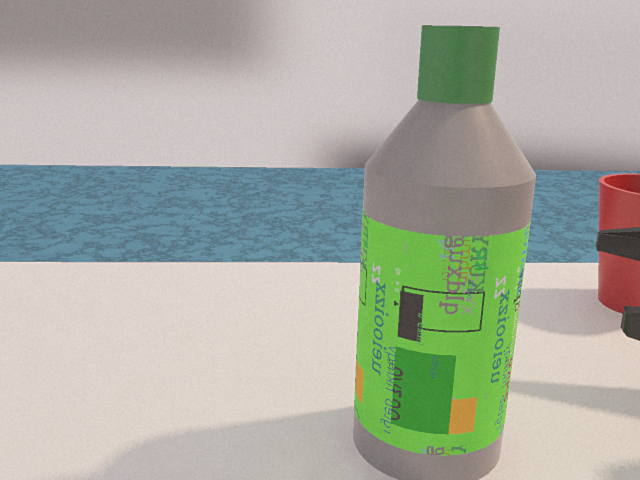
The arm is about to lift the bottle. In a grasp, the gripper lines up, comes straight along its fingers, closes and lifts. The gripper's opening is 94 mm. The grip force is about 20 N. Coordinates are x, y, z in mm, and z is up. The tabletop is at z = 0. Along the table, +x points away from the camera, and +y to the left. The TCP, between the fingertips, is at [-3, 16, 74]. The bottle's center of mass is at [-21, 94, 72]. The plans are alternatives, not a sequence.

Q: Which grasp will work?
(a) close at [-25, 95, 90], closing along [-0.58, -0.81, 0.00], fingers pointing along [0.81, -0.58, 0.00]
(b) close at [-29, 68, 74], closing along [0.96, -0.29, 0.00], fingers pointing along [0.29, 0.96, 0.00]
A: (a)

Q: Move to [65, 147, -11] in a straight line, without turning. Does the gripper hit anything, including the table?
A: Yes.

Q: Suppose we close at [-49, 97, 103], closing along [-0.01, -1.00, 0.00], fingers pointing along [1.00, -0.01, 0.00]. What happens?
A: It slips out as the fingers close.

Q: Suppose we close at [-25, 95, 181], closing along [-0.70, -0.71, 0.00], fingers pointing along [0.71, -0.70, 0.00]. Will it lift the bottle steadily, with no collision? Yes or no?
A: No

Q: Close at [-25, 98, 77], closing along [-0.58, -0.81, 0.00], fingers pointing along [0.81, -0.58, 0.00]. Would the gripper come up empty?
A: No.

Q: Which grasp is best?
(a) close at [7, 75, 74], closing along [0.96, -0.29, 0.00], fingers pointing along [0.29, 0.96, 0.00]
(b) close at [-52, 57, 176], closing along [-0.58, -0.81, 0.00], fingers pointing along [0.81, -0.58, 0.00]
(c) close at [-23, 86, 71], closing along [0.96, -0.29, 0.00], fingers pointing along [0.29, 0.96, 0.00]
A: (c)

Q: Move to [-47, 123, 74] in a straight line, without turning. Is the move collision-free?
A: No.
